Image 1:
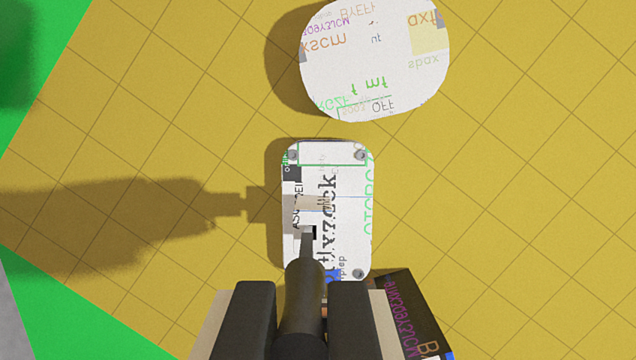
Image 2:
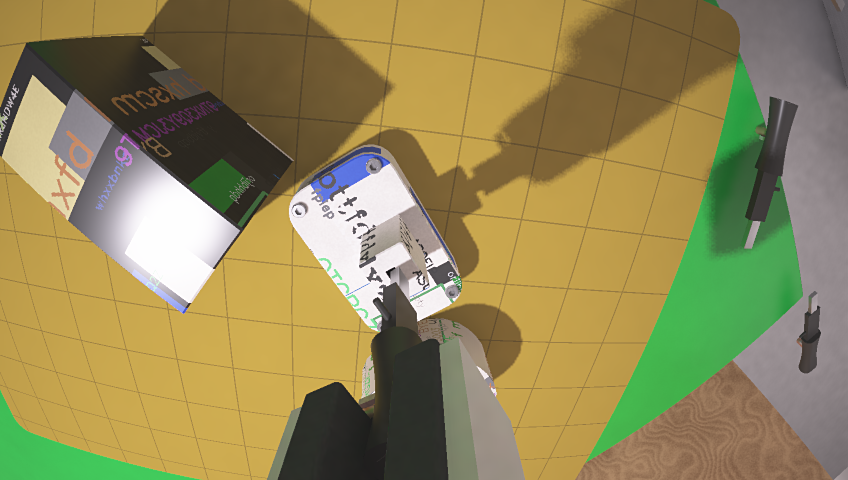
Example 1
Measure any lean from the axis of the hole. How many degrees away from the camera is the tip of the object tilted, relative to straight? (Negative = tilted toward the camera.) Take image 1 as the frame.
-2°
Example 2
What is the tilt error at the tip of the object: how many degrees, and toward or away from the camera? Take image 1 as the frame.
2° toward the camera
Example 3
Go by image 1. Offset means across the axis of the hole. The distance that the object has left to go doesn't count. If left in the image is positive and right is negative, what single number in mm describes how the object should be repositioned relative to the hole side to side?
-1.6 mm
